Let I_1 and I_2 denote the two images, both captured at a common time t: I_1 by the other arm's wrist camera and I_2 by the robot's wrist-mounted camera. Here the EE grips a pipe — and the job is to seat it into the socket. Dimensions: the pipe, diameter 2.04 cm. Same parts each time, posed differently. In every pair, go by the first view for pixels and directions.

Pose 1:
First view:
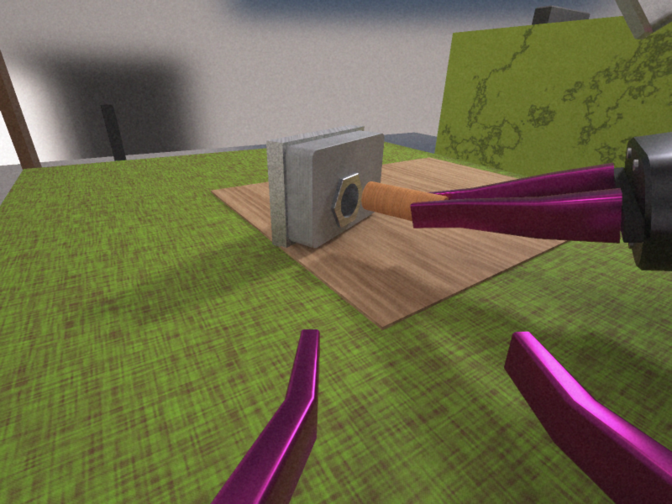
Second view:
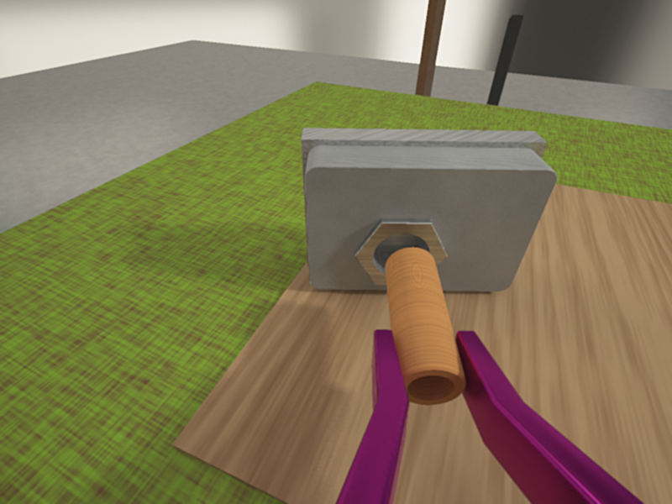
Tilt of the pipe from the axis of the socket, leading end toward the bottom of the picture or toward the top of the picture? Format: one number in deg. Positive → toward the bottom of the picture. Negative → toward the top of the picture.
-1
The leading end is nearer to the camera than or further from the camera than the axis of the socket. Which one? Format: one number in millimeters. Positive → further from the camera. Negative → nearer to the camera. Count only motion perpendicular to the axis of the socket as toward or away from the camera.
-1.6
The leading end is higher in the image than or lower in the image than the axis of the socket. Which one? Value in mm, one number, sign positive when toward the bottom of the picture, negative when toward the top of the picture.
-6.5
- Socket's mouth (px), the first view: (349, 200)
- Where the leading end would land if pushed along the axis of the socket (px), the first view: (350, 191)
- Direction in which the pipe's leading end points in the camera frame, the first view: [-0.81, -0.28, 0.52]

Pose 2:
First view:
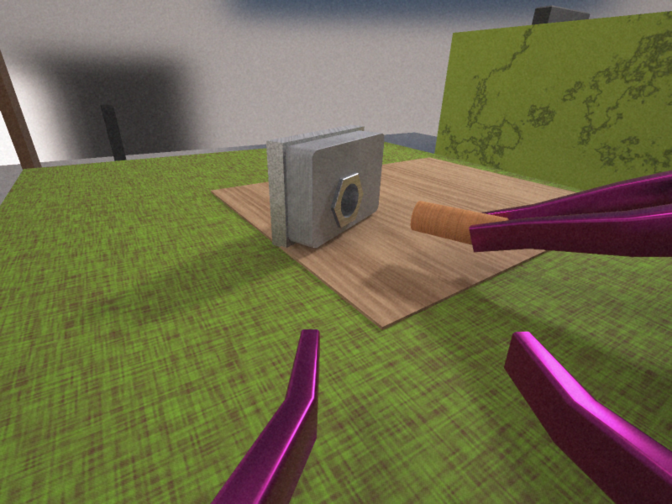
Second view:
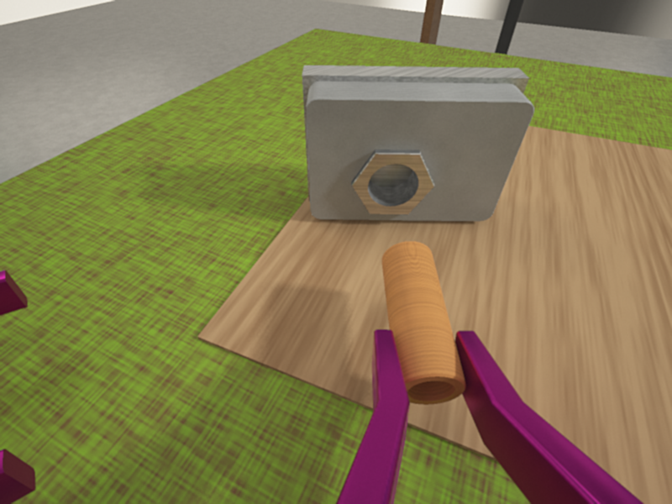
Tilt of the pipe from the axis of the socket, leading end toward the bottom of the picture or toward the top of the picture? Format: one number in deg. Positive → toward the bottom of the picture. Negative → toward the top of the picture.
0
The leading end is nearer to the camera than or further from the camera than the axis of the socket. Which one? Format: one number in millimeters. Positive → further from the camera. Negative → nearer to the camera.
0.0
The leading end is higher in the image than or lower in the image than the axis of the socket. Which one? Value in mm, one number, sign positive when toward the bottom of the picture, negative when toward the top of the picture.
0.0
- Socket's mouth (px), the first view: (349, 200)
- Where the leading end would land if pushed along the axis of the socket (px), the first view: (349, 200)
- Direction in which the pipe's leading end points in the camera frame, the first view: [-0.83, -0.27, 0.49]

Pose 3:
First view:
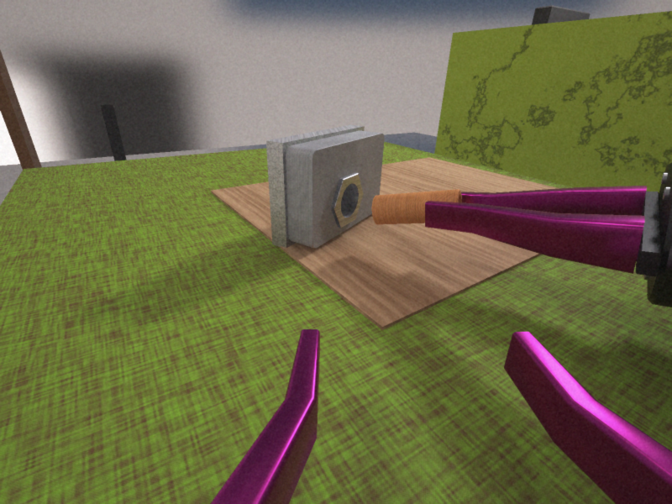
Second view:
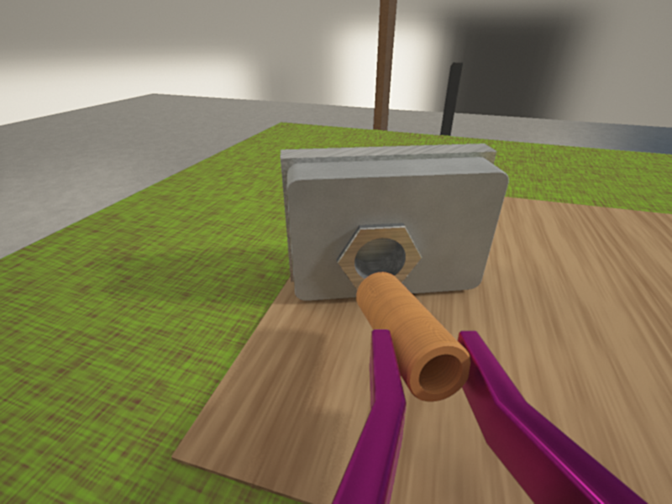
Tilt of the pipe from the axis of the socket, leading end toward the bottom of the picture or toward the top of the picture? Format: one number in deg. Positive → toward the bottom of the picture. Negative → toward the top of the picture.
+15
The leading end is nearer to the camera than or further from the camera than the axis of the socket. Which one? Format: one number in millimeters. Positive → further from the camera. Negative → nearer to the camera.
-5.5
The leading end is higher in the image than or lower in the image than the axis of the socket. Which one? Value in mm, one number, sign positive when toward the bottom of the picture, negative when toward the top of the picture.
+2.1
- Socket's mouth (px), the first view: (349, 200)
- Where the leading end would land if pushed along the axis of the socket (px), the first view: (345, 202)
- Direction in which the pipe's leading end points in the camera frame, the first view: [-0.87, -0.01, 0.49]

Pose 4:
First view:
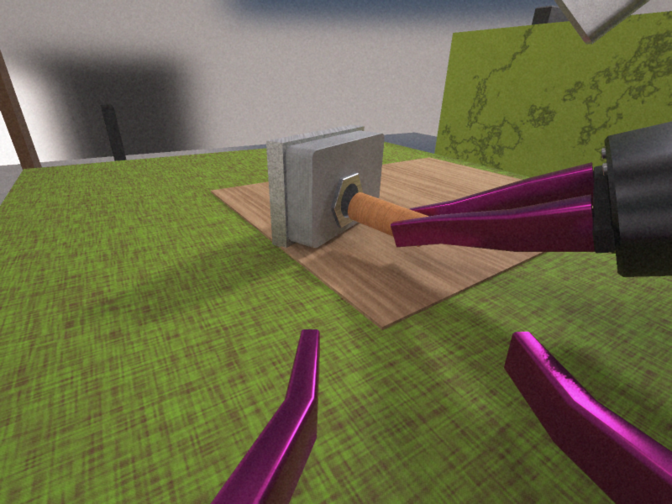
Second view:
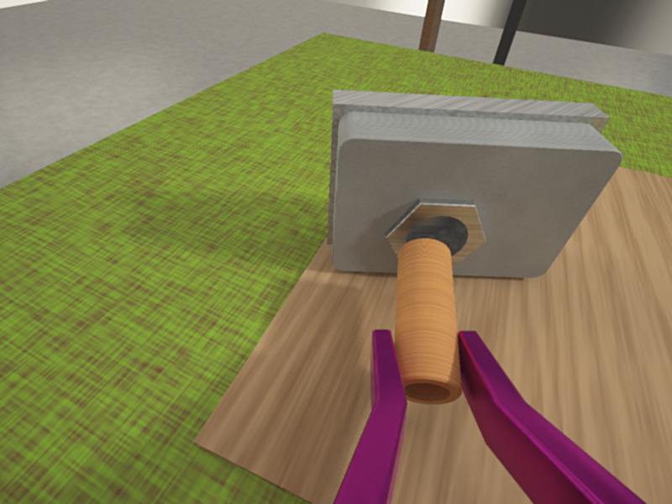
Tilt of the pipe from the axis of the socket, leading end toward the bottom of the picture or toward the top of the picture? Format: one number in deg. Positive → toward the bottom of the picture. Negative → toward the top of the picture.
-7
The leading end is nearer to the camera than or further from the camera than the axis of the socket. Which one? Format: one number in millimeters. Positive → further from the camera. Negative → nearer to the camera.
-6.2
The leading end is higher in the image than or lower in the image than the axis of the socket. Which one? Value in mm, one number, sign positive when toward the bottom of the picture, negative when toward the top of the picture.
+2.7
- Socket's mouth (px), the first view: (349, 200)
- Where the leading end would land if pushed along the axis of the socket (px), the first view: (345, 203)
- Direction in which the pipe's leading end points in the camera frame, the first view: [-0.74, -0.38, 0.55]

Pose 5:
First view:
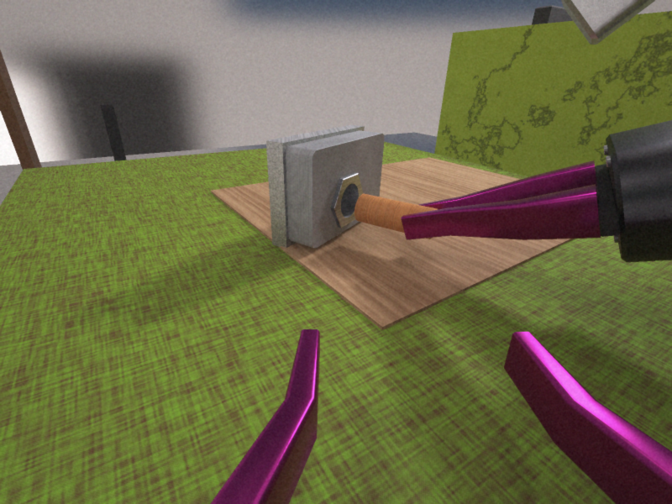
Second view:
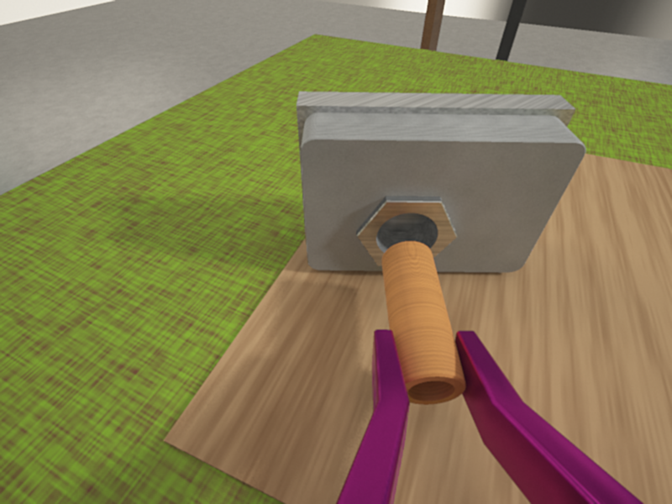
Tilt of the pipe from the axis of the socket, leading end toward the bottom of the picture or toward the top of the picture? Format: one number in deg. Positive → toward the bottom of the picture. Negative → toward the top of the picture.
0
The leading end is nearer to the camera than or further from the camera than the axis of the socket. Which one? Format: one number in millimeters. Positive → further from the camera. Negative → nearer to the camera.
0.0
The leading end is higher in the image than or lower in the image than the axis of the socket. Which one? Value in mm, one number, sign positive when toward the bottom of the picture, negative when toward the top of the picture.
+3.0
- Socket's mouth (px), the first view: (349, 200)
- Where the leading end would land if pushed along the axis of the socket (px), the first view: (349, 204)
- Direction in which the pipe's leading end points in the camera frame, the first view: [-0.83, -0.27, 0.49]

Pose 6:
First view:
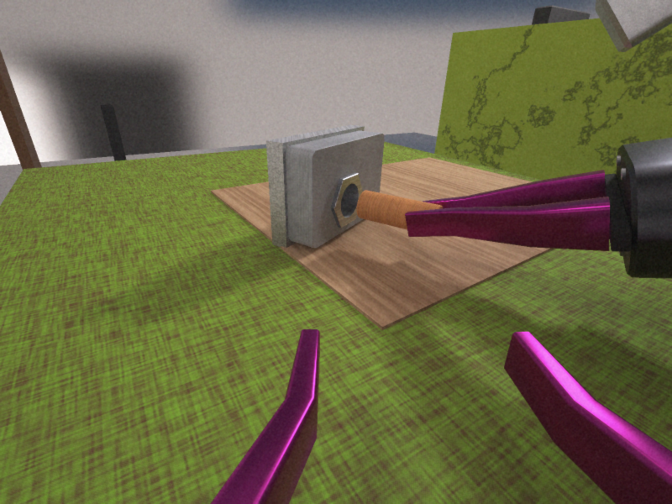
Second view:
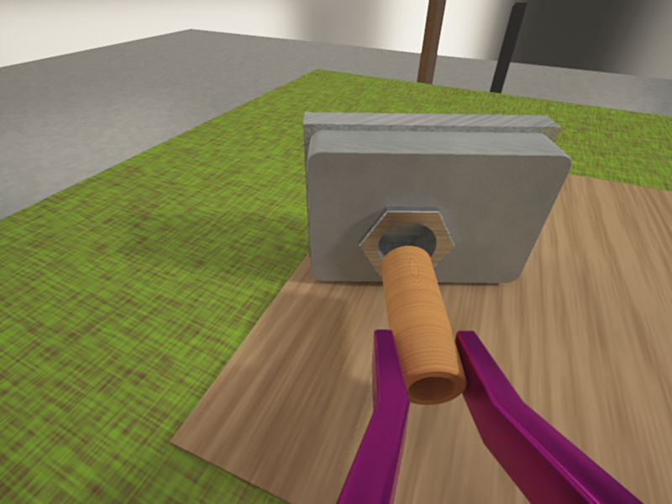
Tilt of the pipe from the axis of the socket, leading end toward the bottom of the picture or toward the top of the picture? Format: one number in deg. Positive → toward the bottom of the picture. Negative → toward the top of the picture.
0
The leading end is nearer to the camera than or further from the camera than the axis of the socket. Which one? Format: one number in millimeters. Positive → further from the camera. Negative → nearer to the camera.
-2.5
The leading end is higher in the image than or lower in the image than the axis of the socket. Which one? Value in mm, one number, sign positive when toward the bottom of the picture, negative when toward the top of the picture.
+0.4
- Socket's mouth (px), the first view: (349, 200)
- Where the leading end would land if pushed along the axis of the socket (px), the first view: (348, 200)
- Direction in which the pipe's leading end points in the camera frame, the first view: [-0.83, -0.27, 0.49]
